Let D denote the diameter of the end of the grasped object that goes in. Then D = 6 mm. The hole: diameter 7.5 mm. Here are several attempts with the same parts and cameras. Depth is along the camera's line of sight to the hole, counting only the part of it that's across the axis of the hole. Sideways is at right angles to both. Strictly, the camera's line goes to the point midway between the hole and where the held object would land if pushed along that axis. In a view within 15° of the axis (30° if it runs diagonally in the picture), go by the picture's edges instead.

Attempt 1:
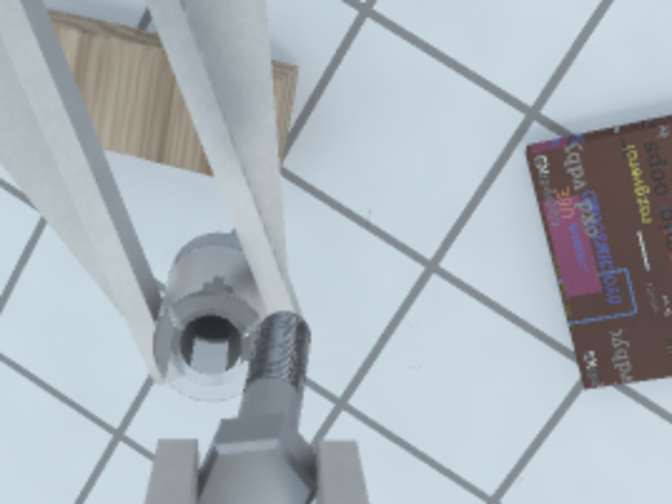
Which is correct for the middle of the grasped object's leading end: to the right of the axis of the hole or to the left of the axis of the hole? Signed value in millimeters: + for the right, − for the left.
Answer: 8.3

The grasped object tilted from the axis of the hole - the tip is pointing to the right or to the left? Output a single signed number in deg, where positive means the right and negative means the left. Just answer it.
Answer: 5
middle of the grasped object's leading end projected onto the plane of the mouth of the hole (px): (282, 300)
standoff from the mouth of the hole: 14.4 mm

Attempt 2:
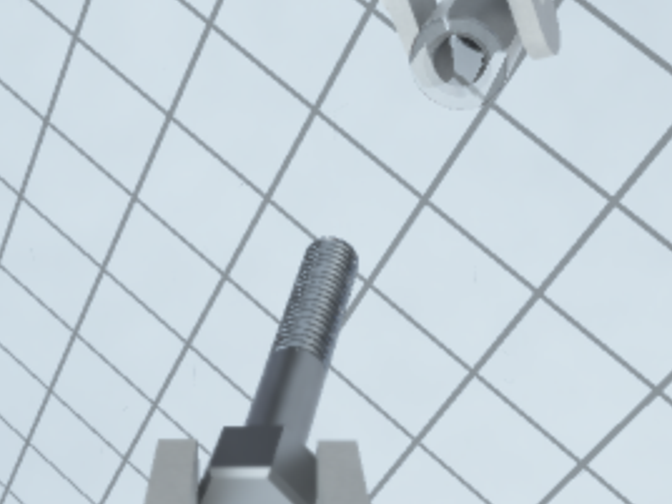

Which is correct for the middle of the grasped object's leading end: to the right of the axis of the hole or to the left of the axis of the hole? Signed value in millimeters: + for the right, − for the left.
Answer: -0.7

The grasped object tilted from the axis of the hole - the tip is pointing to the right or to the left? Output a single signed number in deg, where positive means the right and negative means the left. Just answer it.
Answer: -8
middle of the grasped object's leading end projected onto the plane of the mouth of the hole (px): (447, 70)
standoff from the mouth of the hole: 58.3 mm

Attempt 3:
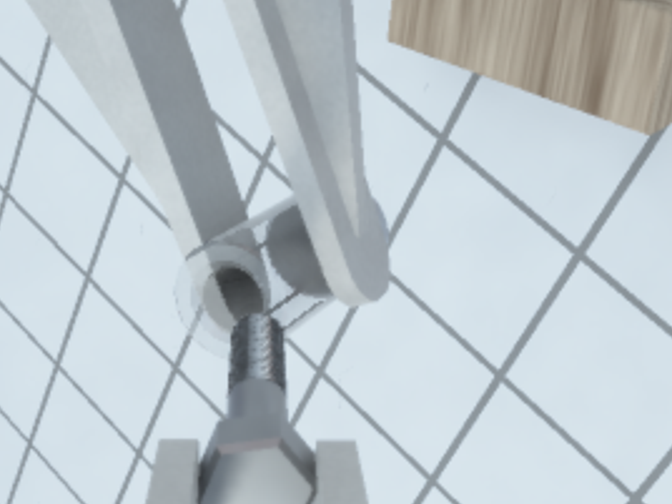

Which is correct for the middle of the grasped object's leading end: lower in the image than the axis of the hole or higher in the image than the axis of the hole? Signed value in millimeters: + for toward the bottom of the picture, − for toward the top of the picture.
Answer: 5.0

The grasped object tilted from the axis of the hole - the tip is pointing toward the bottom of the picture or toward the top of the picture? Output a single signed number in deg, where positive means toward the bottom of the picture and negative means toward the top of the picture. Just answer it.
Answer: -15
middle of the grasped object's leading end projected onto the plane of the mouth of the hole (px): (264, 332)
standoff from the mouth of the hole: 1.7 mm

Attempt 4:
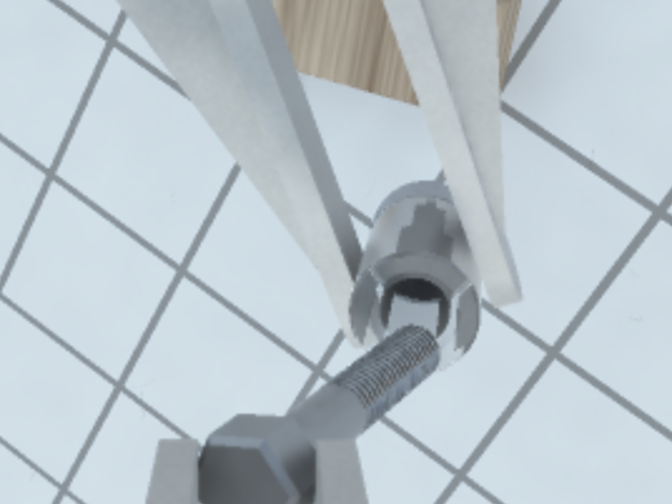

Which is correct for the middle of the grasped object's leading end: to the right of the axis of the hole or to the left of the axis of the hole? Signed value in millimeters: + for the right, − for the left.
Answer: 0.7

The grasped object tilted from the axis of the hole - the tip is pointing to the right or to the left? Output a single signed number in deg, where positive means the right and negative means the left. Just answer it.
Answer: 20
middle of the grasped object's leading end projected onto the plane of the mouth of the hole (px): (416, 347)
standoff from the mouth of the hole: 1.1 mm

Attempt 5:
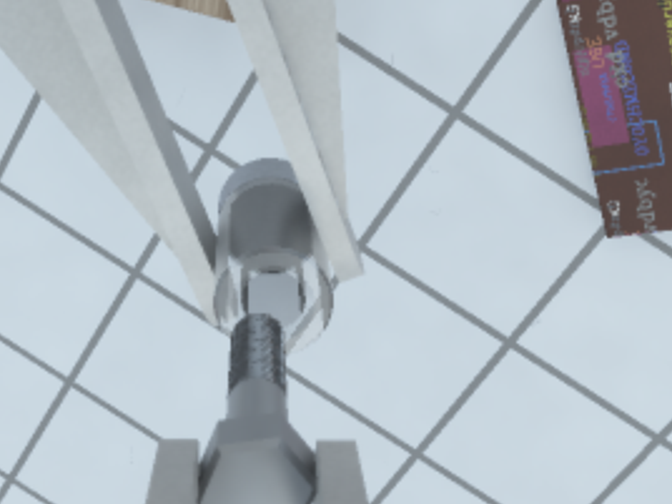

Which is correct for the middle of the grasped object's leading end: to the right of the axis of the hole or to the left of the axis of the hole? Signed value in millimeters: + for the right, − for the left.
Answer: -1.9

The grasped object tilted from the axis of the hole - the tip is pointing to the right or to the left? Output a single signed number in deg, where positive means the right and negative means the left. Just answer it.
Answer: 0
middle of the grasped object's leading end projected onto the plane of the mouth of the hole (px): (257, 296)
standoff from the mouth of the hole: 10.6 mm

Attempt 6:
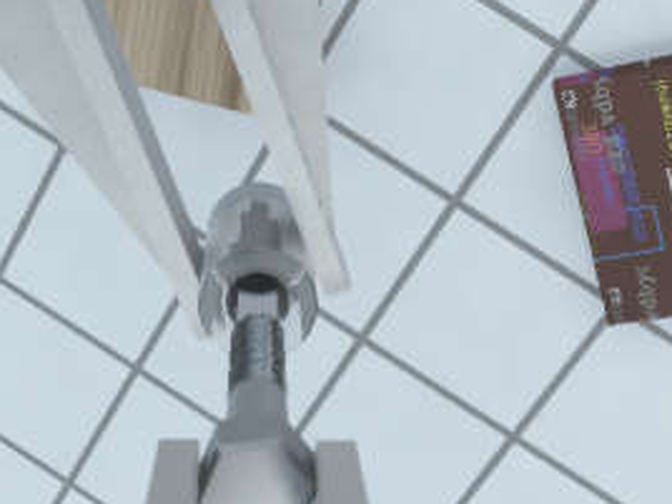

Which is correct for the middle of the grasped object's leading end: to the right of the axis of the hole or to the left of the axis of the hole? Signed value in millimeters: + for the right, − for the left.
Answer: 0.0

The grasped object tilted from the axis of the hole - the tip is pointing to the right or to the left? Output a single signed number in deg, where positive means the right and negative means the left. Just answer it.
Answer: 0
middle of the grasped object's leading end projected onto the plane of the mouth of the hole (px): (258, 305)
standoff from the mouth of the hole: 10.6 mm

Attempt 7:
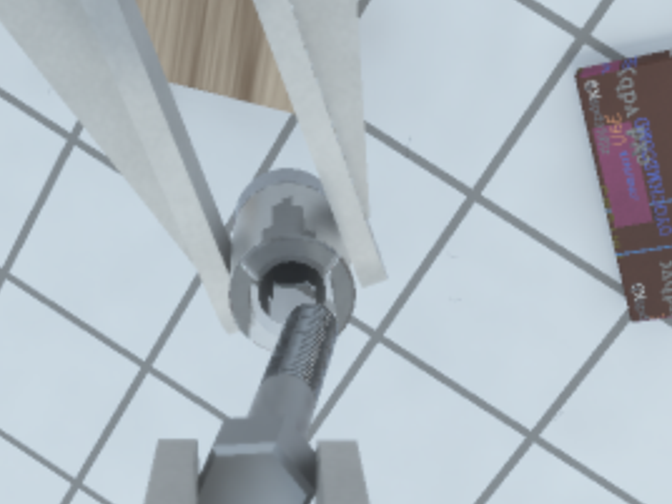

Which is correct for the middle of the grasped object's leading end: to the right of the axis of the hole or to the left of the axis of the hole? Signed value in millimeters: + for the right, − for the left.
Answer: 1.9

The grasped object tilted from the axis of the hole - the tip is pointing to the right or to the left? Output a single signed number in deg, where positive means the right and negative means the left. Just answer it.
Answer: 10
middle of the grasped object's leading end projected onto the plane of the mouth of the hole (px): (311, 318)
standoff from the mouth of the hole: 2.9 mm
